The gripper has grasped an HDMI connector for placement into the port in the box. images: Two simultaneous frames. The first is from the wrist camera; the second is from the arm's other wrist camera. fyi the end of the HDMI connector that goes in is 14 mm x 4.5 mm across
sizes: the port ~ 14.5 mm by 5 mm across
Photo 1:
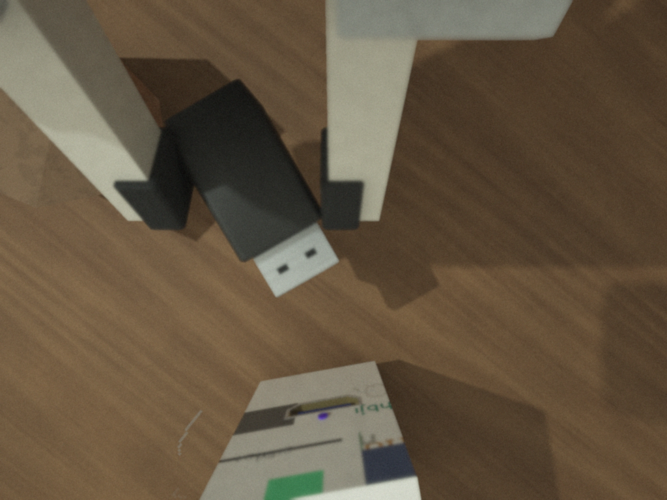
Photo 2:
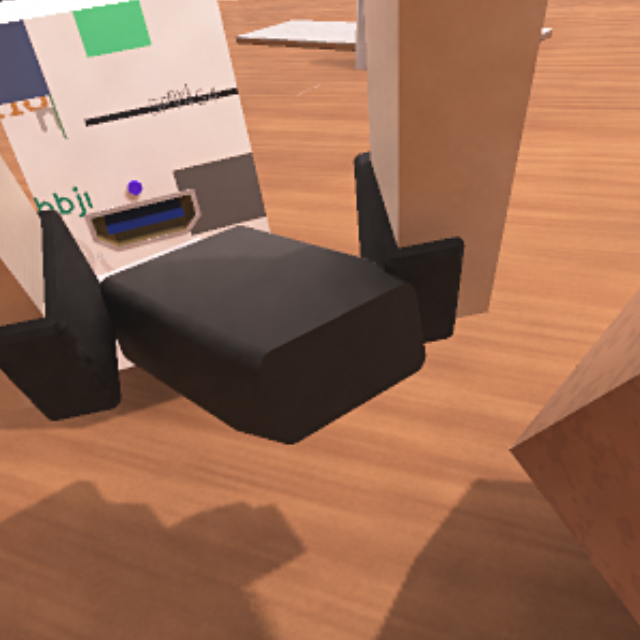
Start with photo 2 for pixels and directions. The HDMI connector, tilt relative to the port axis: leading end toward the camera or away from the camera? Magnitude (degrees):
away, 5 deg

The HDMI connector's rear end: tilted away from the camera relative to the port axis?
no

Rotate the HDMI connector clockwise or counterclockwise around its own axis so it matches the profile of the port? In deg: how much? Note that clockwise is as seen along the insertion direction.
0 deg

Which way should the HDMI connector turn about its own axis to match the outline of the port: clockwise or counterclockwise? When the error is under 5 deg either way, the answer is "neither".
neither
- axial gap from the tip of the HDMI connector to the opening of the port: 26.9 mm
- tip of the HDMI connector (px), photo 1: (308,278)
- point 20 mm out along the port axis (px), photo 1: (306,311)

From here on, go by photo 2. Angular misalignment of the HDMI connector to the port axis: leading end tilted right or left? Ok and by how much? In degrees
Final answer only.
left, 20 deg
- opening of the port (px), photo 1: (323,405)
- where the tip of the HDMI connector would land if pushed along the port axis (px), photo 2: (127,206)
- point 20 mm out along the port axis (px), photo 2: (165,272)
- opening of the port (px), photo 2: (146,222)
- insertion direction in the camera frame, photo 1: [0.18, 0.98, 0.02]

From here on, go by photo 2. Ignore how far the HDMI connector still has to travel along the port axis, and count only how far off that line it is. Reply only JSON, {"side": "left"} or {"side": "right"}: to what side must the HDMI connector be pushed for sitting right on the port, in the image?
{"side": "right"}

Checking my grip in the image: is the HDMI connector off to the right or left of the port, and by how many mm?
Left, 1.7 mm
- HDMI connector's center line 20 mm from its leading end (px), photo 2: (238,313)
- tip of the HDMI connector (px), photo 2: (151,275)

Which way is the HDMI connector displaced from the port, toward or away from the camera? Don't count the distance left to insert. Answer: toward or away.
toward

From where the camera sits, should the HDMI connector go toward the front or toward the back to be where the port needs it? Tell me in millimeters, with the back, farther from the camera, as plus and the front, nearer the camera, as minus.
+3.0 mm
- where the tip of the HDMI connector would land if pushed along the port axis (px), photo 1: (332,410)
